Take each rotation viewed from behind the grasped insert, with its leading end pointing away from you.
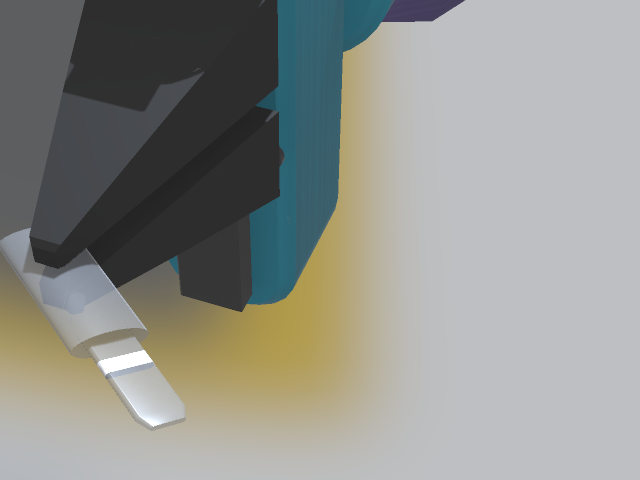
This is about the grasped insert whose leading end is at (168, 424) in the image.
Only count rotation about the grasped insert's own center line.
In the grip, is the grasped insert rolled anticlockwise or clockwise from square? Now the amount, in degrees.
Anticlockwise, 17°
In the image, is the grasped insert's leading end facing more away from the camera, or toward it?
Toward
